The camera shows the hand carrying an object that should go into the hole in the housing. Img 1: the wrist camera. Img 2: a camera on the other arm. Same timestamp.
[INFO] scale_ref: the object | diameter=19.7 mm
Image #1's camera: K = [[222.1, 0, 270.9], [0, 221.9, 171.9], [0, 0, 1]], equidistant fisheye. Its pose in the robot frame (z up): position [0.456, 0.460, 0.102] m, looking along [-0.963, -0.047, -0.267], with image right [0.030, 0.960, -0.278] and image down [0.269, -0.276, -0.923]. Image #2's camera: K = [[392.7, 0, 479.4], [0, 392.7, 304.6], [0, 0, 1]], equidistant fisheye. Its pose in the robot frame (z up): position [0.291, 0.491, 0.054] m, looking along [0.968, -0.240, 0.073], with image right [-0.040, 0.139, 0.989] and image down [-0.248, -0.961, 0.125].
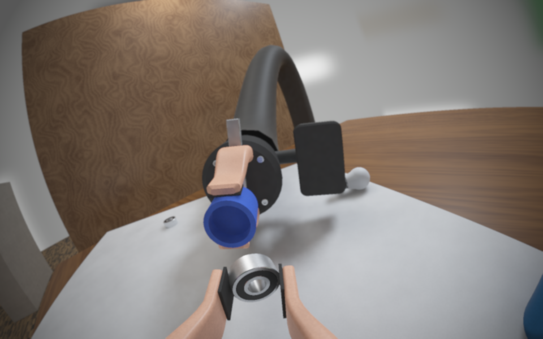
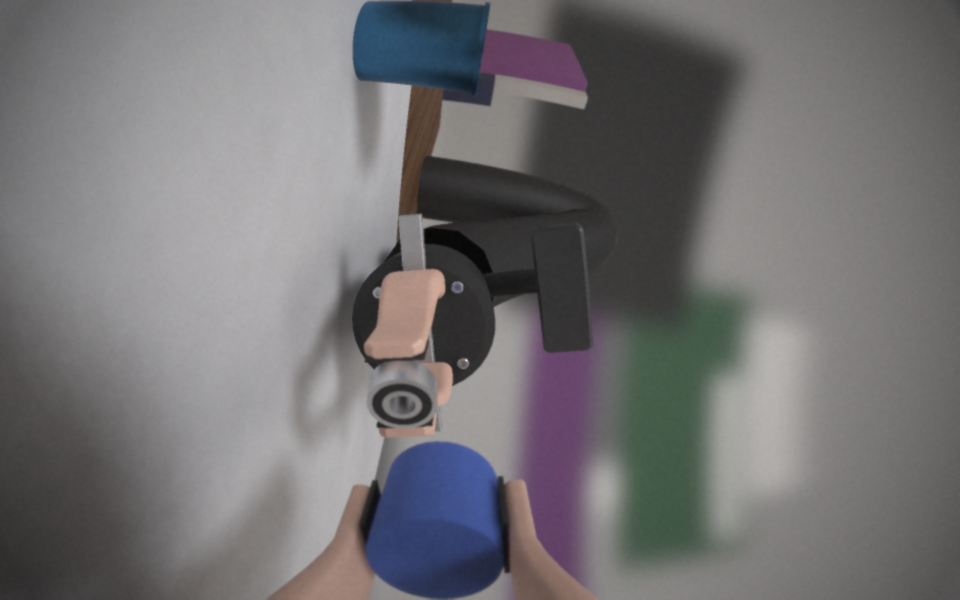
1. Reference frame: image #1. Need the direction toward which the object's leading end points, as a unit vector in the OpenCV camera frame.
[-0.34, -0.28, 0.90]

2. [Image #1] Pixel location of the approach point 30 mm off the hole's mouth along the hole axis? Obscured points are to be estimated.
[217, 262]

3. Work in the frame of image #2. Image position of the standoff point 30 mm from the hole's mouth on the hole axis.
[449, 421]

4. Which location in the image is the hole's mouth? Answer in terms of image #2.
[442, 485]

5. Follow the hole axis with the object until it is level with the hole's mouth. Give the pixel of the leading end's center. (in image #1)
[253, 244]

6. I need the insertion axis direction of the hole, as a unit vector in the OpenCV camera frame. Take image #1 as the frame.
[-0.02, -0.24, 0.97]

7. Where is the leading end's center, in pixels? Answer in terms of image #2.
[402, 405]

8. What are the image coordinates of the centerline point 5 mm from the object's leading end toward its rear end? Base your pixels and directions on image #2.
[402, 392]

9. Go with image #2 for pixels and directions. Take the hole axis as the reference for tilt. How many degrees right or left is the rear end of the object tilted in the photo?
10° left.

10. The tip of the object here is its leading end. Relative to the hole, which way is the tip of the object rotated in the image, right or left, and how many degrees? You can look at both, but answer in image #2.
Right, 10 degrees

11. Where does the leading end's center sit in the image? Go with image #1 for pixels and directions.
[251, 272]

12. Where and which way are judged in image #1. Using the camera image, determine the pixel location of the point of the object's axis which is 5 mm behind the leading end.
[254, 280]

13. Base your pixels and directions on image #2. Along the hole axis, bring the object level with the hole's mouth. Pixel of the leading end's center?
[386, 450]

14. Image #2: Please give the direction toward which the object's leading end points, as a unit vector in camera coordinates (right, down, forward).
[0.11, 0.53, -0.84]

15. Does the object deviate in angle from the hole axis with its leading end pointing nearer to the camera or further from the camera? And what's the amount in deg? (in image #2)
further, 16°

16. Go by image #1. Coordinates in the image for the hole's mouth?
[229, 225]

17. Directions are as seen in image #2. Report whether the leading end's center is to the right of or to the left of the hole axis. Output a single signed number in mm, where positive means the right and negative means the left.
-14.4

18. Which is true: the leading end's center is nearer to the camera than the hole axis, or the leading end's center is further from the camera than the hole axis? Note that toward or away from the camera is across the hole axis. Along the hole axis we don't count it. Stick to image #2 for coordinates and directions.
nearer

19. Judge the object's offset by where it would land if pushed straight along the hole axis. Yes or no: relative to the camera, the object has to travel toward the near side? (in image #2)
No
